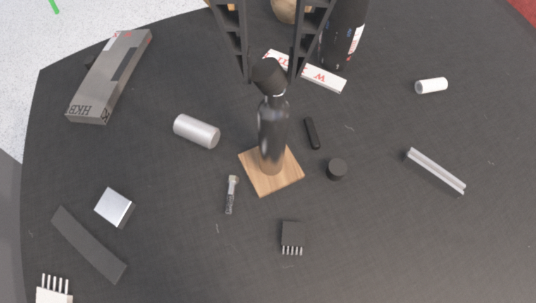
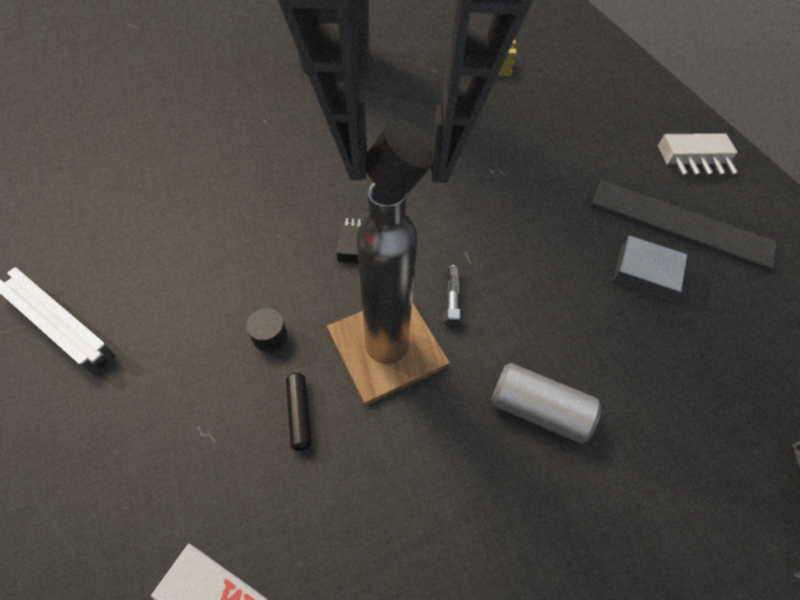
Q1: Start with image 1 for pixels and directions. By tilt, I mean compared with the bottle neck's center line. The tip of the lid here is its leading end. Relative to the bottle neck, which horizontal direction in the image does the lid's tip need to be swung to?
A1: Left

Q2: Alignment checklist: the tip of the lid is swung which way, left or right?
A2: right

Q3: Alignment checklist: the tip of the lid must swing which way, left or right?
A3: left

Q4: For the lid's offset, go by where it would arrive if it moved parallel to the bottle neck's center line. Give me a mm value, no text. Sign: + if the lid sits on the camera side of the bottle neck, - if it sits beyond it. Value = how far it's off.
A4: 2.2
